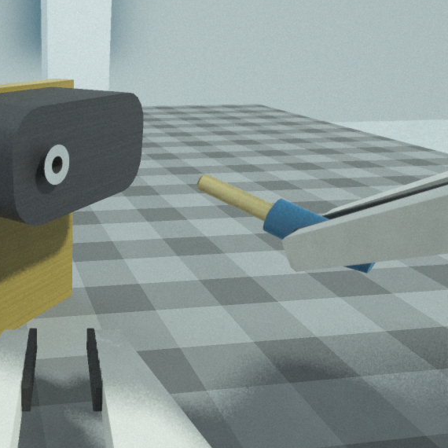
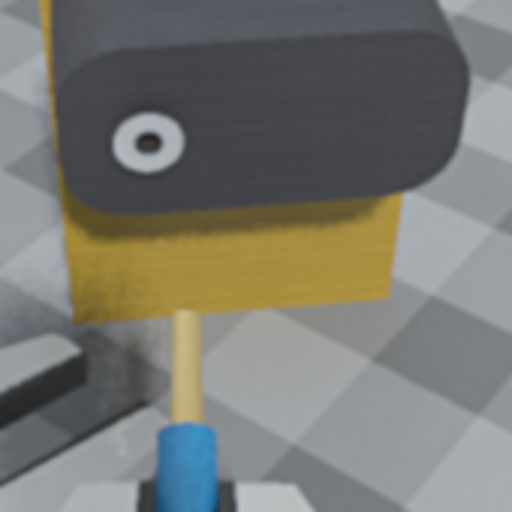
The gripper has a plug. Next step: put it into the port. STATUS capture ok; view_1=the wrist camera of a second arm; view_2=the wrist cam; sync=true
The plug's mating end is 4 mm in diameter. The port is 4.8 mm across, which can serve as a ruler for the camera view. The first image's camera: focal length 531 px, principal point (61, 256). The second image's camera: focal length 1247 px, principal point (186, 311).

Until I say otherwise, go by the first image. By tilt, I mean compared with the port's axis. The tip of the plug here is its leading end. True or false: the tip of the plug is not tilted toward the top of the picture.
False

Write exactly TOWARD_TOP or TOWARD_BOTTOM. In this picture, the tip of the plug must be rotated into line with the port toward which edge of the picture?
TOWARD_BOTTOM

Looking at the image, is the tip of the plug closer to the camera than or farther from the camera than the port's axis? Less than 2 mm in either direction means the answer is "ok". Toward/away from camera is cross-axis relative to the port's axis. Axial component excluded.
ok

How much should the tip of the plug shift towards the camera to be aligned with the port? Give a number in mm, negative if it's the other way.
1.2

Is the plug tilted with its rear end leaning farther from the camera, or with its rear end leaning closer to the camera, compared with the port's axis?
closer

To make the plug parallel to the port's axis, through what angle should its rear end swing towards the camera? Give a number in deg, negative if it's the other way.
-2

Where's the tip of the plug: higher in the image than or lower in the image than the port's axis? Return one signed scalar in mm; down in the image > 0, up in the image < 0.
-2.1

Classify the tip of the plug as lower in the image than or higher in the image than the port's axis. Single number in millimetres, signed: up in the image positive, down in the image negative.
2.1
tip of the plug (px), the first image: (200, 181)
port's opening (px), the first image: (57, 164)
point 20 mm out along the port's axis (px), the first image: (120, 176)
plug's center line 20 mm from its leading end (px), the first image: (281, 219)
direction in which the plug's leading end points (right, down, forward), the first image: [-0.70, -0.47, 0.54]
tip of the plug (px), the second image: (186, 314)
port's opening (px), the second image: (148, 143)
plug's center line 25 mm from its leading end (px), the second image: (186, 488)
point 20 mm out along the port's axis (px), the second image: (160, 226)
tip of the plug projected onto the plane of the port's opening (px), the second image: (159, 133)
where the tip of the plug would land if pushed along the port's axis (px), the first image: (61, 157)
